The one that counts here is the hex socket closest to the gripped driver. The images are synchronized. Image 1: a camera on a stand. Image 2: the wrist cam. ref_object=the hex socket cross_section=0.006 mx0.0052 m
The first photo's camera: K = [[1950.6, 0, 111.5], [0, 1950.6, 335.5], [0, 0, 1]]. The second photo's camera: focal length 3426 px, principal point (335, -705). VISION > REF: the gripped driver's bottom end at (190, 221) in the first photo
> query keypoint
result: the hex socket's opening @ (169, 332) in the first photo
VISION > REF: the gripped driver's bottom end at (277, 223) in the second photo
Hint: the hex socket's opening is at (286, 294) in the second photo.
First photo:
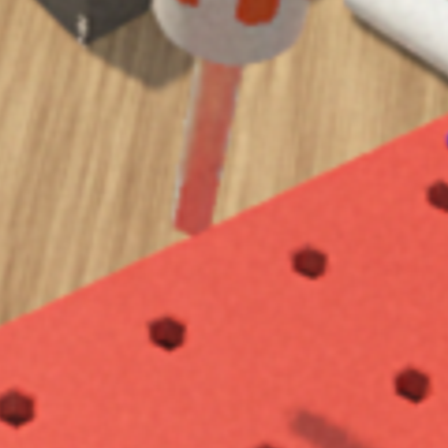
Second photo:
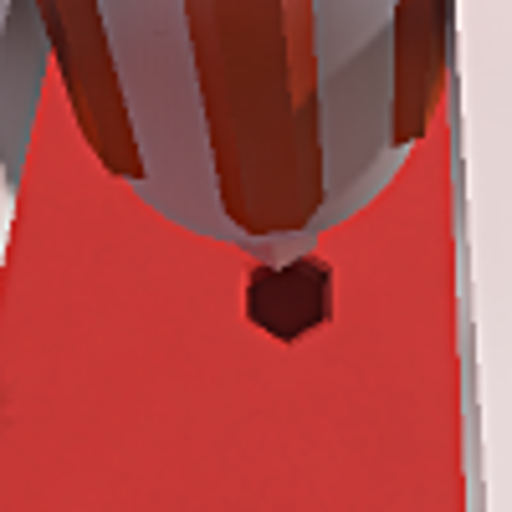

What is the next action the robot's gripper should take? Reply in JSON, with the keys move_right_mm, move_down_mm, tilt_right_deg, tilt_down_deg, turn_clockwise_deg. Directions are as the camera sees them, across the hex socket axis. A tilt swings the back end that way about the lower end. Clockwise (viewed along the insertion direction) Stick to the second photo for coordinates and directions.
{"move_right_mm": 0.0, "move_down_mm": -0.2, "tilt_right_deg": 0, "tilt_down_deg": 0, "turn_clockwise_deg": 0}
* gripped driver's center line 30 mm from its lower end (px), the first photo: (221, 57)
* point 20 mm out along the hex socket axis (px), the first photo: (185, 242)
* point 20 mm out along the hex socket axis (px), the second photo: (279, 235)
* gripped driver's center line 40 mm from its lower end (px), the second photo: (257, 61)
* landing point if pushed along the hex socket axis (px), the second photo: (286, 297)
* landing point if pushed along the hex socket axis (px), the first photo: (170, 331)
